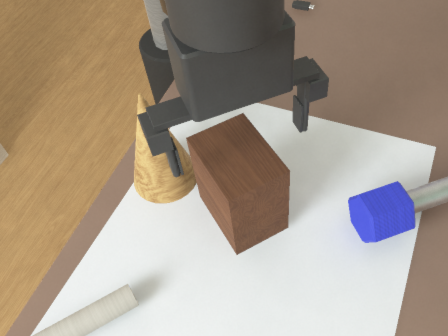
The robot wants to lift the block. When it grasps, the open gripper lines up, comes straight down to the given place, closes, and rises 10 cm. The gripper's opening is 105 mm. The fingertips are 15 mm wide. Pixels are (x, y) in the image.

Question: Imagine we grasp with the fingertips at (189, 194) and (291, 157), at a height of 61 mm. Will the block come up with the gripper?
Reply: Yes
